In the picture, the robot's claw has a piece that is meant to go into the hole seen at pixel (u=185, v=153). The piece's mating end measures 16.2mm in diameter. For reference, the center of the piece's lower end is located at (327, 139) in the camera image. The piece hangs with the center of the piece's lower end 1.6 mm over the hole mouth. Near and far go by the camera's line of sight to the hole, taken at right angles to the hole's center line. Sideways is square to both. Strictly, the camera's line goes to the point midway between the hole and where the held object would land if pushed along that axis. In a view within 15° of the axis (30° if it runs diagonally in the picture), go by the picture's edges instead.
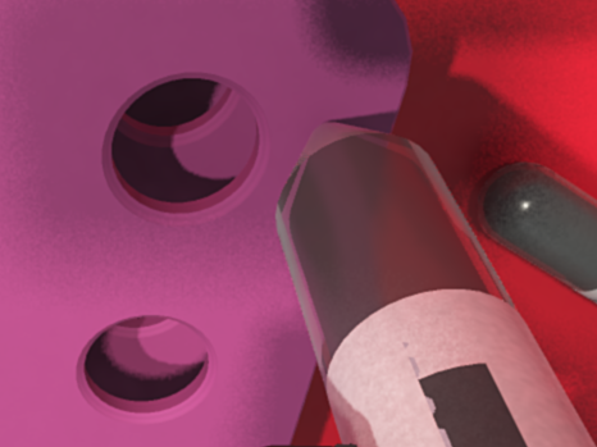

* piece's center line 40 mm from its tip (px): (426, 368)
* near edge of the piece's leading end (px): (323, 123)
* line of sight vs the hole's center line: 29 degrees
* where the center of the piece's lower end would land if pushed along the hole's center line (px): (324, 132)
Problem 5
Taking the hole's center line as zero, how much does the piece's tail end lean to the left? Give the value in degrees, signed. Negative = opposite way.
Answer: 0
